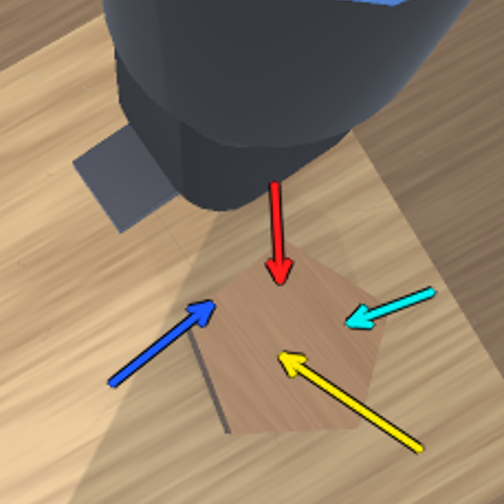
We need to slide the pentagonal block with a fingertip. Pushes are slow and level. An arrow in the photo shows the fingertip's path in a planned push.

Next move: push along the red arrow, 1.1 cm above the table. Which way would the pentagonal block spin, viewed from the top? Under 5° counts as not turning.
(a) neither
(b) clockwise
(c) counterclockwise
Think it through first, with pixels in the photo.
The push goes from (274, 185) to (280, 280).
In the photo, it goes mostly down.
The center of mass is at (284, 347).
The push's line passes through the center of mass.
Pushing down, through the center of mass, slides it with almost no turn.
Answer: a
